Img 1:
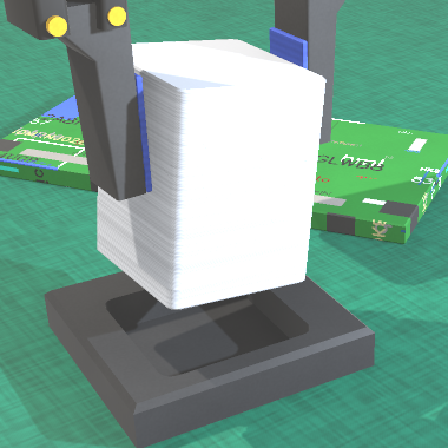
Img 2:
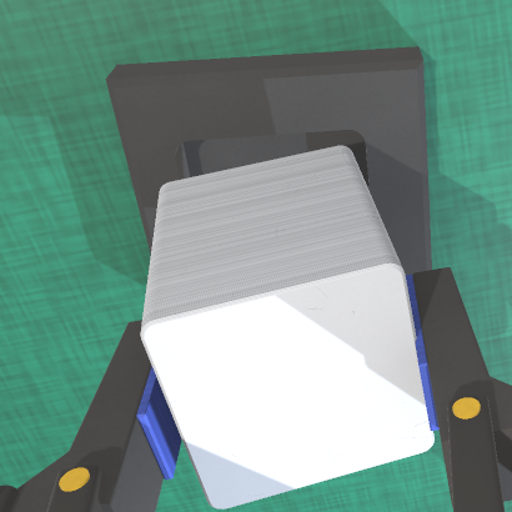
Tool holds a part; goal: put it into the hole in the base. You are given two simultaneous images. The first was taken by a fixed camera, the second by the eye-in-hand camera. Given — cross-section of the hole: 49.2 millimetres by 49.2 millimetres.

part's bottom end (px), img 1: x=200, y=264
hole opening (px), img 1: x=205, y=316
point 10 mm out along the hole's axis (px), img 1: x=204, y=288
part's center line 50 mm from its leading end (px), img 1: x=209, y=102
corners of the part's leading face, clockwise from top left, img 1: x=96, y=248, x=224, y=226, x=306, y=281, x=171, y=311
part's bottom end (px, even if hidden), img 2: x=277, y=246
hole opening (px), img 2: x=282, y=219
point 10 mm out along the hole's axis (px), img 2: x=280, y=236
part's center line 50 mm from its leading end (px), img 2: x=296, y=359
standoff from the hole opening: 17.5 mm
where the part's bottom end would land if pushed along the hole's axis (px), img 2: x=281, y=215
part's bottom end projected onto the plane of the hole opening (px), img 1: x=204, y=314
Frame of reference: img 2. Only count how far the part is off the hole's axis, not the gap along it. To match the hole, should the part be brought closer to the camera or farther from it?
Farther
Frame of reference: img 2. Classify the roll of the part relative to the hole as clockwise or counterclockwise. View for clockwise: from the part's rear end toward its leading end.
counterclockwise
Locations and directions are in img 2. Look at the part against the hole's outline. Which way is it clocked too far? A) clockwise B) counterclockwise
B
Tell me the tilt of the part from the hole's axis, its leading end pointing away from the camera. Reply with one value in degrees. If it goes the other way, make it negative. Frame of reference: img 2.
2.9
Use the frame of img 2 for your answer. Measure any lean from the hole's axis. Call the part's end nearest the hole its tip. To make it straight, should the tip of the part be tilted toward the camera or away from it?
The tip should be tilted 2.9° toward the camera.
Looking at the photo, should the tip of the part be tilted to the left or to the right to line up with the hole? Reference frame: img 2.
To the right.
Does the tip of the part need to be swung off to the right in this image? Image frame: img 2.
Yes.
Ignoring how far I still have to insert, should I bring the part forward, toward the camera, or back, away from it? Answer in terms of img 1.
I should bring it forward.
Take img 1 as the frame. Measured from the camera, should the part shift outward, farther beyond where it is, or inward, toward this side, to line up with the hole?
Inward
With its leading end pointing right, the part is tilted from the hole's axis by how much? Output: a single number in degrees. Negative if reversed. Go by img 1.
-6.4
